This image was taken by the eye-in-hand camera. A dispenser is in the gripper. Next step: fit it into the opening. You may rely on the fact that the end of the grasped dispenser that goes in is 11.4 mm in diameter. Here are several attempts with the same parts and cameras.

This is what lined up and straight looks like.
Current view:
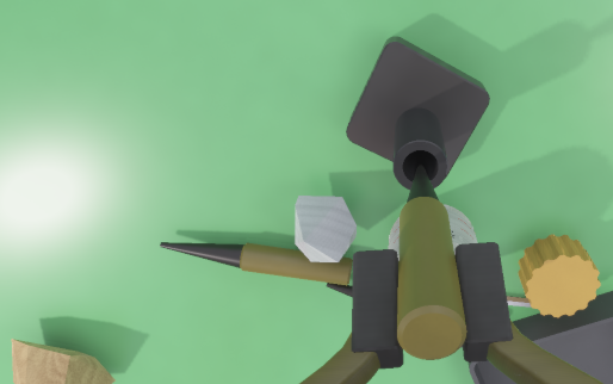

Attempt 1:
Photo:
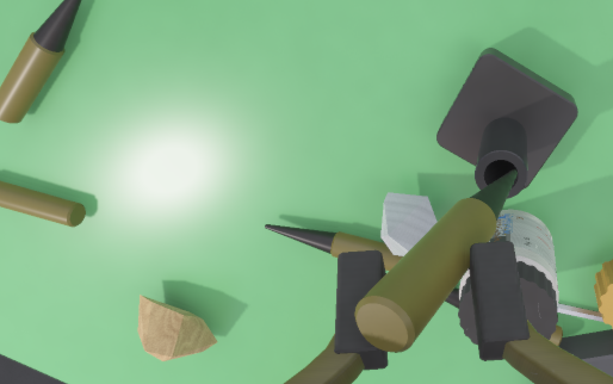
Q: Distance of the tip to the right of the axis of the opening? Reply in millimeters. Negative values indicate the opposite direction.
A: +4.3
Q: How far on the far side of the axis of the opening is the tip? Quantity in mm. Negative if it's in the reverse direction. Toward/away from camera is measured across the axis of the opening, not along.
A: -5.8
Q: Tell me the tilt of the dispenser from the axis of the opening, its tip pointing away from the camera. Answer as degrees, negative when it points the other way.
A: 0
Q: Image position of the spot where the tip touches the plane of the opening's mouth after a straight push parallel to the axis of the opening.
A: (514, 160)

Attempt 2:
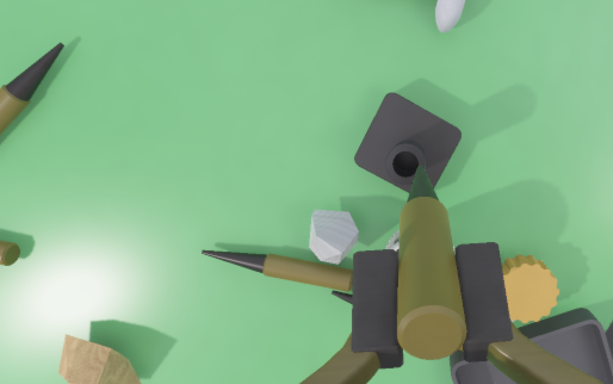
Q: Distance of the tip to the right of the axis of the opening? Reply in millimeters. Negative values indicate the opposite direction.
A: +7.3
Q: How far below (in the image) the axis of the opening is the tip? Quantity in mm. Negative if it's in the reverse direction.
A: -4.7
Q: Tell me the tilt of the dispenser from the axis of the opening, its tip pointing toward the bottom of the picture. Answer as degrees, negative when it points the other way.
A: -16
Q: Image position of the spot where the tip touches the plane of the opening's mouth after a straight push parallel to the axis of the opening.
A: (421, 154)

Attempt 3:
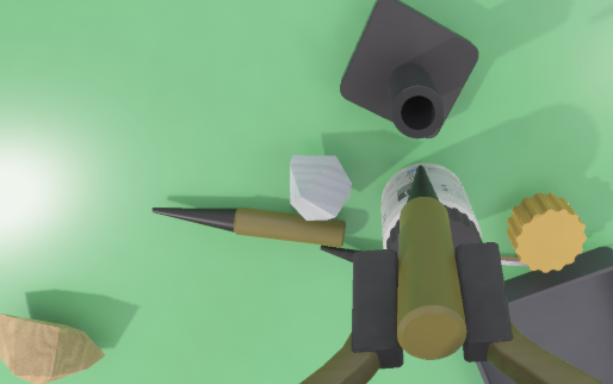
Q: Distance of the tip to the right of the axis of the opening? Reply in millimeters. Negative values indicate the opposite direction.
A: -4.1
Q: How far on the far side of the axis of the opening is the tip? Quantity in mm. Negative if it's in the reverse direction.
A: +13.5
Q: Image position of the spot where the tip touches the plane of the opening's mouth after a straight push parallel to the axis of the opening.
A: (416, 152)

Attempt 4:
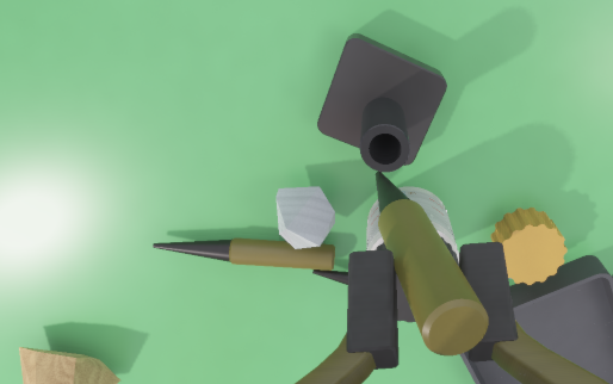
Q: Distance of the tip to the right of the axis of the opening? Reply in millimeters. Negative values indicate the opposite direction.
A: -2.5
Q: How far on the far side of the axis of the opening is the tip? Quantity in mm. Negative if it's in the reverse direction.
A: +0.9
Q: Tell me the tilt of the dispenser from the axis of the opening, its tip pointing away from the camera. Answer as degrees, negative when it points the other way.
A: +1
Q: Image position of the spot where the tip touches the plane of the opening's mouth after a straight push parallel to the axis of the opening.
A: (378, 151)

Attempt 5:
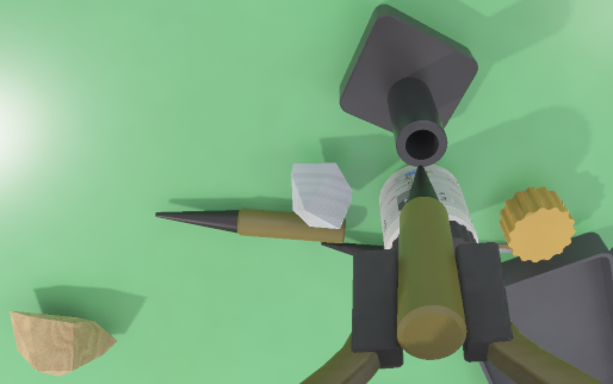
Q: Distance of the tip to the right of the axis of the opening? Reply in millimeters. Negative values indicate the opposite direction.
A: -2.5
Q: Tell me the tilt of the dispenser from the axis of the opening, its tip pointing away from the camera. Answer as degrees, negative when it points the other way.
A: +10
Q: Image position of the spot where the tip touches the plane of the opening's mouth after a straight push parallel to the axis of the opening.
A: (415, 146)

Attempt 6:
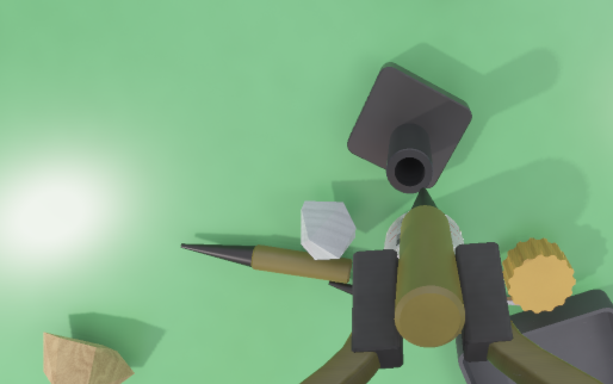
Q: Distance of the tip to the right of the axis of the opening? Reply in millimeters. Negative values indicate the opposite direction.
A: +4.6
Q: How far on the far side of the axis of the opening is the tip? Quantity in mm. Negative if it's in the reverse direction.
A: -3.1
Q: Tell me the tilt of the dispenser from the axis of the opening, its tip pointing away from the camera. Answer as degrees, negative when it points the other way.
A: +5
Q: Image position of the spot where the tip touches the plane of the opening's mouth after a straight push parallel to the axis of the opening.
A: (421, 164)
